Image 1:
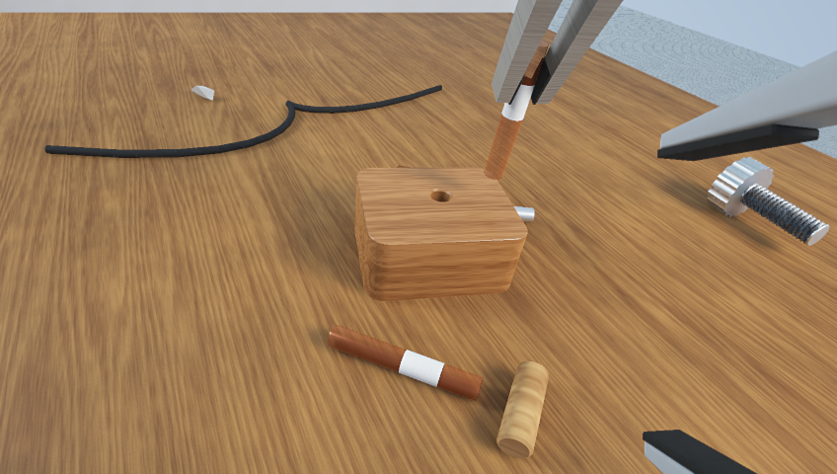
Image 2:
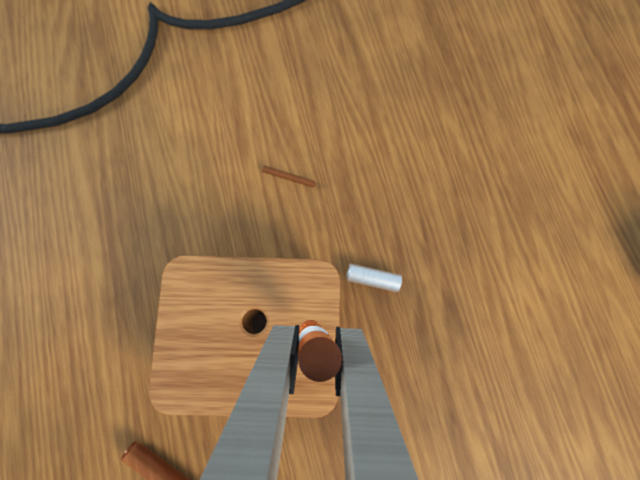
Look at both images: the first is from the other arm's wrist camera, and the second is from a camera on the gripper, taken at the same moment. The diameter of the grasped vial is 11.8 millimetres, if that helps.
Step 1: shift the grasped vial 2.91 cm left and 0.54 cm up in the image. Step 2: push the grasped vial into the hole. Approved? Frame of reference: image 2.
Not yet. Swing the grasped vial's back end 5 deg up in the image, pivoting on its tip. Then make that move, and push it straight in.
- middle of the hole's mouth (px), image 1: (440, 195)
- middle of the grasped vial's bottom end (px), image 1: (492, 174)
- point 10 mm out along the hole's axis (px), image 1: (443, 181)
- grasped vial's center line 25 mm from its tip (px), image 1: (504, 138)
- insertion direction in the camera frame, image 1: [-0.12, 0.78, 0.62]
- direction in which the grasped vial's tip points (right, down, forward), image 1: [-0.16, 0.73, 0.67]
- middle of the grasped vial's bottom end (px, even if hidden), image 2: (310, 332)
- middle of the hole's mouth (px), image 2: (254, 321)
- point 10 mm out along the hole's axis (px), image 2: (251, 321)
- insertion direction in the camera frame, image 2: [-0.03, 0.22, 0.97]
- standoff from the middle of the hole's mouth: 1.74 cm
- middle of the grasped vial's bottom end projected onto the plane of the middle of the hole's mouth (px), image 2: (310, 332)
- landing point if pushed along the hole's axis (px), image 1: (486, 198)
